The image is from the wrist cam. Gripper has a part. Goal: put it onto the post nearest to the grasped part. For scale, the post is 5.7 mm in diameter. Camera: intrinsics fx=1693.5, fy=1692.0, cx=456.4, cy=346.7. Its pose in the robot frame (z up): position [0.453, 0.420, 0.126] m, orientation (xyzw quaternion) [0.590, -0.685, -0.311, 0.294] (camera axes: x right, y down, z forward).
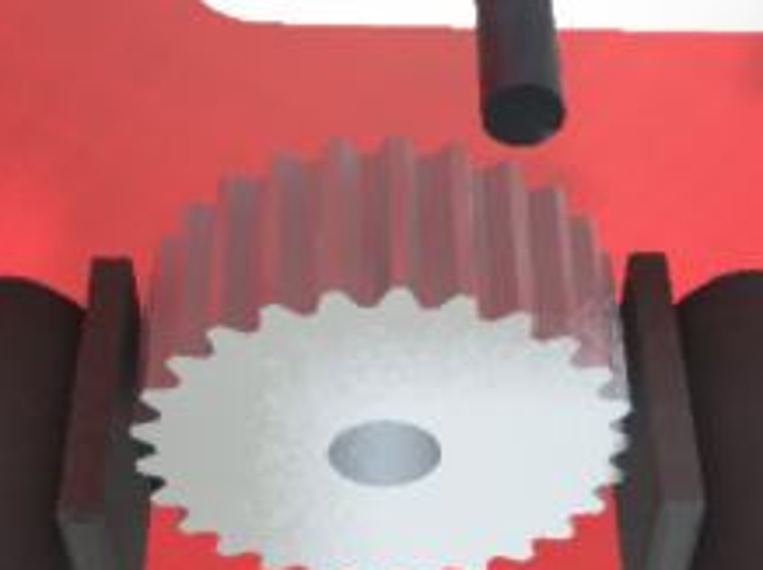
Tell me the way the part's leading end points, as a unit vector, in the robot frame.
[0.00, 0.00, -1.00]

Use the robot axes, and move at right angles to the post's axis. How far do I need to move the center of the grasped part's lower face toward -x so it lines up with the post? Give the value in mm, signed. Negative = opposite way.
-2

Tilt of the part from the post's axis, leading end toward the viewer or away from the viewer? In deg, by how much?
0°

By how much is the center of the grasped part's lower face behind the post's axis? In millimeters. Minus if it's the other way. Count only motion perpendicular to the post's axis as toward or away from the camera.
3

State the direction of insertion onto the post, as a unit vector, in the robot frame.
[0.00, 0.00, -1.00]

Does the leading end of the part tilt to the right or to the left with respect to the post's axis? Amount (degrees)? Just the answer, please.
0°

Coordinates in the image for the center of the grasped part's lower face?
[383, 305]

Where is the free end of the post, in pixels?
[523, 116]

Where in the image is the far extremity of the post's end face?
[523, 147]

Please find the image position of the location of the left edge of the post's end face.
[480, 118]

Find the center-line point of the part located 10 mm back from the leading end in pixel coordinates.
[384, 434]

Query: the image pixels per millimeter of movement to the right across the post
15.2

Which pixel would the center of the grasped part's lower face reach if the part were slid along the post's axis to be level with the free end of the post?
[381, 155]
